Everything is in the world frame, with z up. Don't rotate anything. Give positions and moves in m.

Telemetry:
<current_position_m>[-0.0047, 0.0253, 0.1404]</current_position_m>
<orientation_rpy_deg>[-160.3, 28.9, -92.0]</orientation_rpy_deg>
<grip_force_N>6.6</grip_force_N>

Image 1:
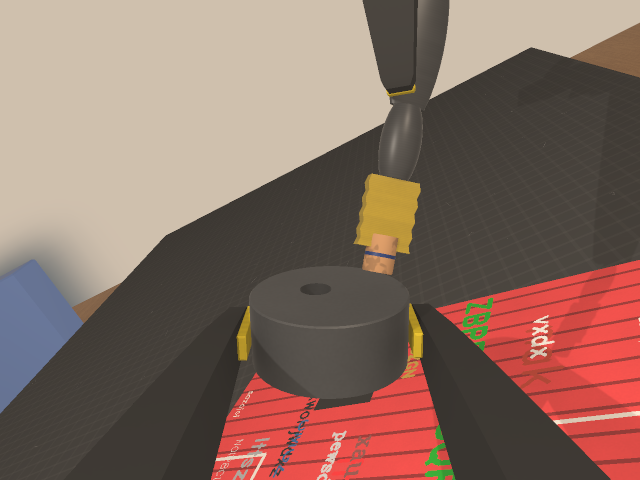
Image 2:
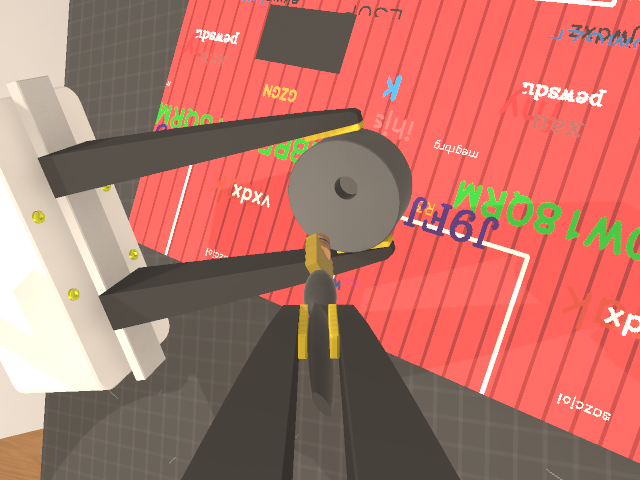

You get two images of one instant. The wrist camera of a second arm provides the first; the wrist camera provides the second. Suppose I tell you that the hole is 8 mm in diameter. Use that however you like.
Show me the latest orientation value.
[-160.3, 28.9, -92.0]
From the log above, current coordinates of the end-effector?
[-0.0047, 0.0253, 0.1404]
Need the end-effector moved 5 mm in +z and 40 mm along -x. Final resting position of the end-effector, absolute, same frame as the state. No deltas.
[-0.0447, 0.0253, 0.1454]
